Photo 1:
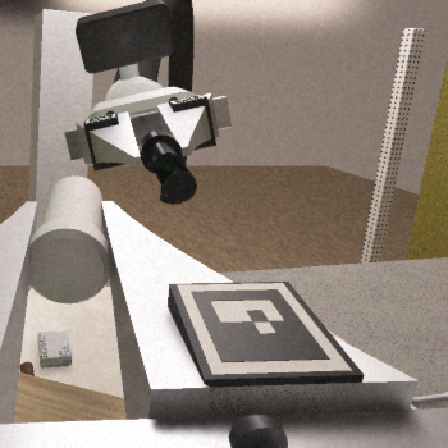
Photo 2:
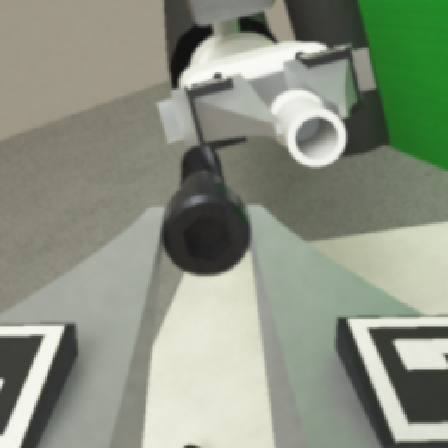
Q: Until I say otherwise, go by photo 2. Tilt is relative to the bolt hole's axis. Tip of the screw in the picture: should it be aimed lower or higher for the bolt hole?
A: lower
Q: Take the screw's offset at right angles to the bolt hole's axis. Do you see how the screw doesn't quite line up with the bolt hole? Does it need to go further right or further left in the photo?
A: It needs to go further right.
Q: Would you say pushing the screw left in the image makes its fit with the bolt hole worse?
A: Yes
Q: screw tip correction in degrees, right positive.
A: 2
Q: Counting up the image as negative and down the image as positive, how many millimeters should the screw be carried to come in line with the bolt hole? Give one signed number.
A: -5.1 mm
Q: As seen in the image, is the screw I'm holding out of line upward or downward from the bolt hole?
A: downward
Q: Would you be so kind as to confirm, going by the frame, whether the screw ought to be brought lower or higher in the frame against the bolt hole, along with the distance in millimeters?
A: Higher, 5.1 mm
